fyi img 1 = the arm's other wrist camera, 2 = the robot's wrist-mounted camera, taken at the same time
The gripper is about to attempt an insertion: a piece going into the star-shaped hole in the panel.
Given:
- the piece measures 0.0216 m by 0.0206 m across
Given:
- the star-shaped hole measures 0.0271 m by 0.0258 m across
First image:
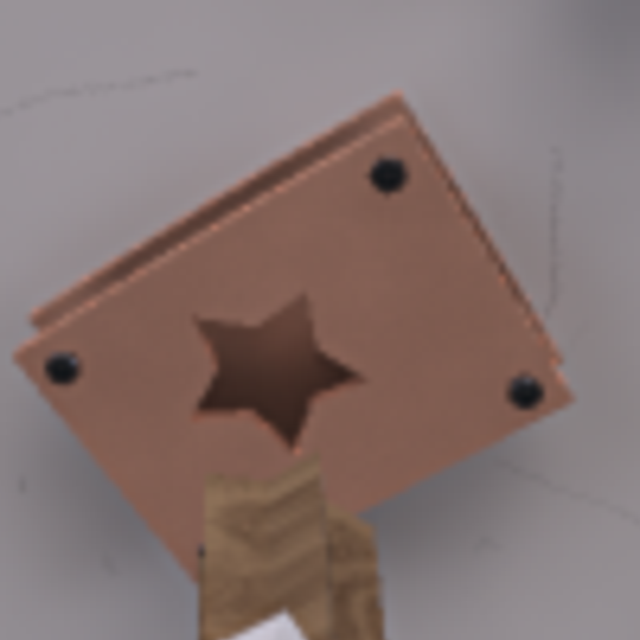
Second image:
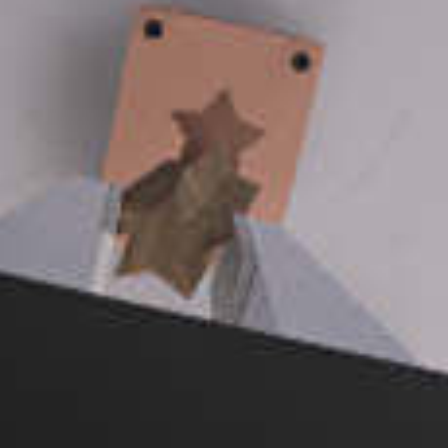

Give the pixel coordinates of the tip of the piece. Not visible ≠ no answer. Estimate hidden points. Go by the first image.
(279, 514)
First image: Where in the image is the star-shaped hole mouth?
(270, 374)
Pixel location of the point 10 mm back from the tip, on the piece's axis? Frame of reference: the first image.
(280, 569)
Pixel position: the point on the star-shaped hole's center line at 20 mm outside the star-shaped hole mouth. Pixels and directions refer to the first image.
(264, 439)
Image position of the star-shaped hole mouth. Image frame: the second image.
(214, 137)
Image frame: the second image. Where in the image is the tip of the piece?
(211, 187)
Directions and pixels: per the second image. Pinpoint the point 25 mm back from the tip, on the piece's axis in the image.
(191, 208)
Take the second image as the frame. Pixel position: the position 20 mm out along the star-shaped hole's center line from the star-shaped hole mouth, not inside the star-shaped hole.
(213, 151)
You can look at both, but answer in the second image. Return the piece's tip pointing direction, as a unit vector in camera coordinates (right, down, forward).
[0.19, -0.25, 0.95]
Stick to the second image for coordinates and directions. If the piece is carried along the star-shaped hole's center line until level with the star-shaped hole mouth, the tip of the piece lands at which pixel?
(213, 149)
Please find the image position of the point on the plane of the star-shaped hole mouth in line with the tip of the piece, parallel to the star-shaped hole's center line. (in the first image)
(288, 361)
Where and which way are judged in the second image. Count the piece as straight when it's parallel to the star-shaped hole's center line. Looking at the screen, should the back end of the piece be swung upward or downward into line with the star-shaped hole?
downward
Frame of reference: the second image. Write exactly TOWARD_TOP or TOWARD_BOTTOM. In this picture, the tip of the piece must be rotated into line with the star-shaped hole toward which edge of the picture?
TOWARD_TOP
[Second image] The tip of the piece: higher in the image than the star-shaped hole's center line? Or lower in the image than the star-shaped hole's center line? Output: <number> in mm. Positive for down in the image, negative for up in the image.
+3.4
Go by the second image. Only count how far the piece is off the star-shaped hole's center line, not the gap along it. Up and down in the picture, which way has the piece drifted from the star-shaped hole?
Down
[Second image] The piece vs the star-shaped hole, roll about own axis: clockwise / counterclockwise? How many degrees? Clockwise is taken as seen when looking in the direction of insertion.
2 deg clockwise
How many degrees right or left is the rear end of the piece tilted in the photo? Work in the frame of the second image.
8° left.
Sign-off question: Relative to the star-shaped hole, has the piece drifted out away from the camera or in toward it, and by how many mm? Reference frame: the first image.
In toward the camera, 2.4 mm
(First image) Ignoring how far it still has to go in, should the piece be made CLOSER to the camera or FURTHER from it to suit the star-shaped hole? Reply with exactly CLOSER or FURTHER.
FURTHER
